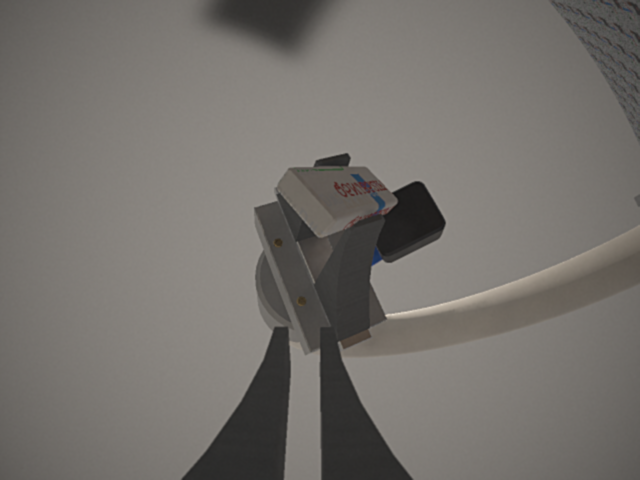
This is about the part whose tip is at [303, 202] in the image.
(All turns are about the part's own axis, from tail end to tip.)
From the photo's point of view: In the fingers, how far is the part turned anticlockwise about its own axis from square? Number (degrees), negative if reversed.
10
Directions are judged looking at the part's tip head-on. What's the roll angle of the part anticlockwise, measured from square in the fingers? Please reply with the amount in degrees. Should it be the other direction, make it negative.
10
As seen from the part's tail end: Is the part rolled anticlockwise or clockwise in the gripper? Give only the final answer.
Clockwise
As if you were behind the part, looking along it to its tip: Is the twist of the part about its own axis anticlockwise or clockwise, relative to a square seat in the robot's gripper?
Clockwise
